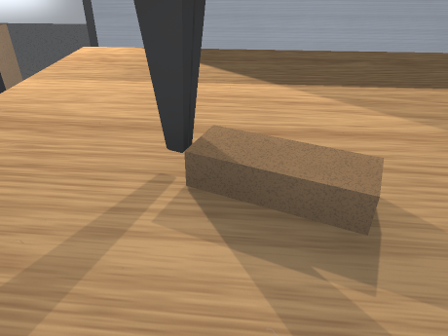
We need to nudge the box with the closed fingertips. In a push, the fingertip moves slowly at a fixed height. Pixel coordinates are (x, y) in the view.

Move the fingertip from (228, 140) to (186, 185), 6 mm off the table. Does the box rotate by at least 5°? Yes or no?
Yes
